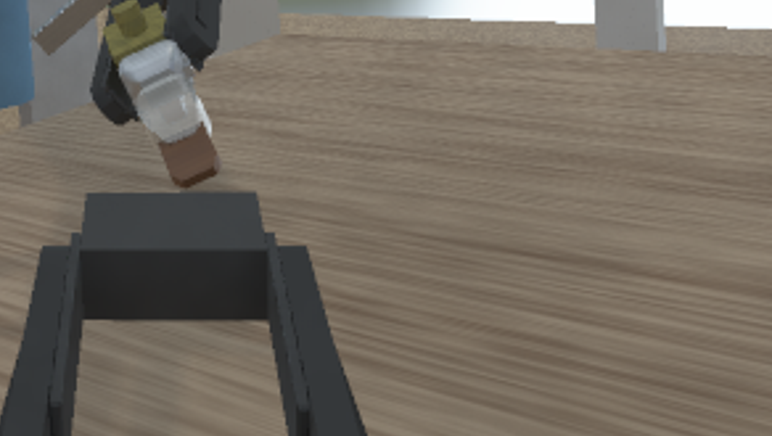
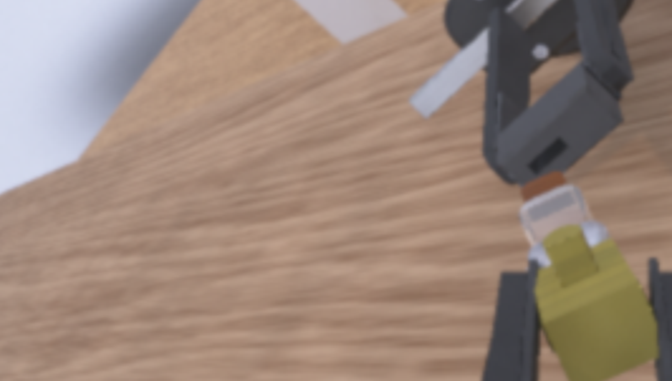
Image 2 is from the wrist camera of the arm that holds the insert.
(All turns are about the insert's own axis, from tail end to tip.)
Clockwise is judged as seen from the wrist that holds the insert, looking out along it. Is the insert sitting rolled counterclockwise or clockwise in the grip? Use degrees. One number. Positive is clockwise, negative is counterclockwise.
-21
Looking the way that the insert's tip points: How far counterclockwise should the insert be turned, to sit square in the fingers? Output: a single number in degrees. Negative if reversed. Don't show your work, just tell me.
-21
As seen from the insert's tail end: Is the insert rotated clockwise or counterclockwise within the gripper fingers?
counterclockwise
